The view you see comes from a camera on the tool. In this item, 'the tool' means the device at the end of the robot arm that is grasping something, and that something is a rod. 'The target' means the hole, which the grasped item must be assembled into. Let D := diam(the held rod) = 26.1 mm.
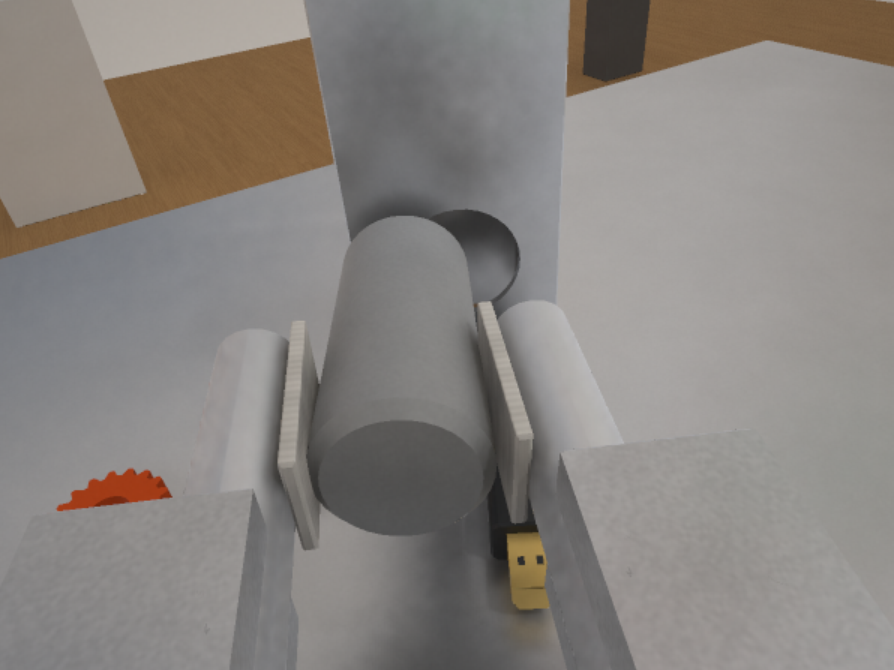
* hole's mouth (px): (459, 265)
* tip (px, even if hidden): (405, 269)
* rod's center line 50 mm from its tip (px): (402, 428)
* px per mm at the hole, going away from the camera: 3.9
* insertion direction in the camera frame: [-0.08, -0.62, 0.78]
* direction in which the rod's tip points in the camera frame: [-0.04, -0.57, 0.82]
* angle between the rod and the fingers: 6.4 degrees
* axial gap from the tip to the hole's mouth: 3.7 mm
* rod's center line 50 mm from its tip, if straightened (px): (417, 443)
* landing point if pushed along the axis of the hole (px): (405, 260)
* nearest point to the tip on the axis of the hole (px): (461, 274)

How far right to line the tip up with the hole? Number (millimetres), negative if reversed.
11.6

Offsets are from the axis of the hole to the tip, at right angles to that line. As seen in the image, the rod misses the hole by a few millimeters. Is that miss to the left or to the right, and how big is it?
To the left, 11.6 mm

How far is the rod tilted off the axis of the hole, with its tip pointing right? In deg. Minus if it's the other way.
2.0

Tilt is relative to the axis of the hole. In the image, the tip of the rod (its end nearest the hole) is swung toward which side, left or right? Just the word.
right

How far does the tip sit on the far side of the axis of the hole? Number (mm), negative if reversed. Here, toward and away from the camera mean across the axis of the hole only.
-2.9

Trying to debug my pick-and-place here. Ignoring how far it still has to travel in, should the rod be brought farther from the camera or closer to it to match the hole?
Farther

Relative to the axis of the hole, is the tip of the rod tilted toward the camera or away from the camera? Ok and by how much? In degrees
away, 3.9 degrees

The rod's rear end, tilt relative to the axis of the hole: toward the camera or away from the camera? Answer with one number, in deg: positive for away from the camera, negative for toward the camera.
-3.9
